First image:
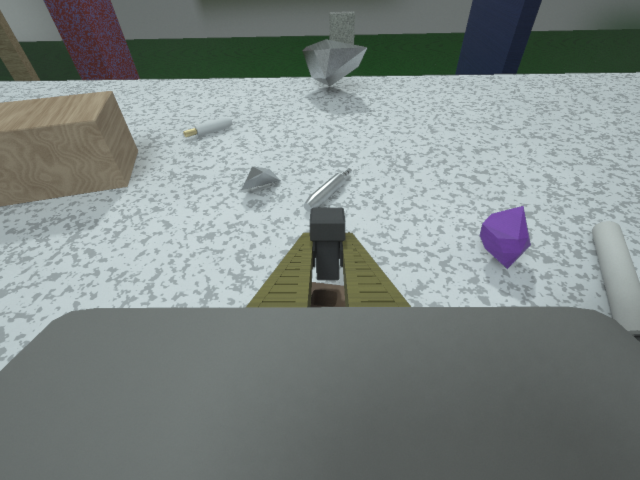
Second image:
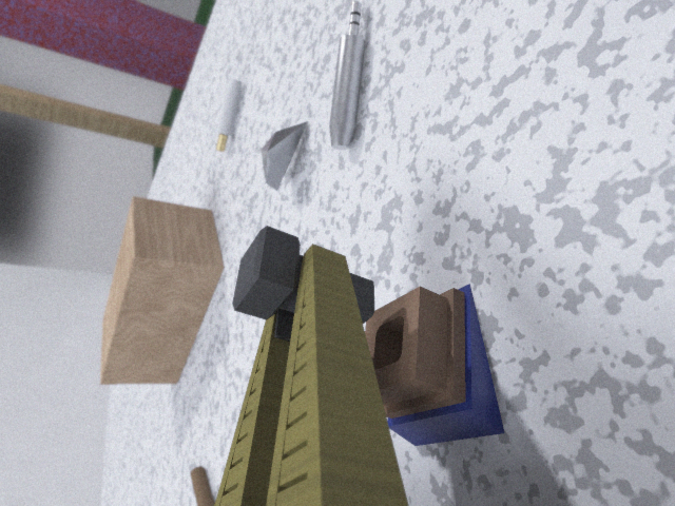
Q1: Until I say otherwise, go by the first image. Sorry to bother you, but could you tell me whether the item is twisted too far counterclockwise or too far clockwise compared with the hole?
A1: Counterclockwise

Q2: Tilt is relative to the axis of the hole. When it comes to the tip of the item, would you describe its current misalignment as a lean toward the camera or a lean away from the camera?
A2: Away

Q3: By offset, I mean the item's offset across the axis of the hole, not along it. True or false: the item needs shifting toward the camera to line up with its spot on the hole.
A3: True

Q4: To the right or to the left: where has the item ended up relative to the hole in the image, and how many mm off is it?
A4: To the right, 1 mm

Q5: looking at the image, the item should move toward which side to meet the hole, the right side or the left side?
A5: the left side

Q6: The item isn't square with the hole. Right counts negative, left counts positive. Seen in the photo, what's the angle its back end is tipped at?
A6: 2.3°

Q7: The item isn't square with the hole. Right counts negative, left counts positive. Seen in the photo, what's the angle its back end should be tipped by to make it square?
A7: -2.3°
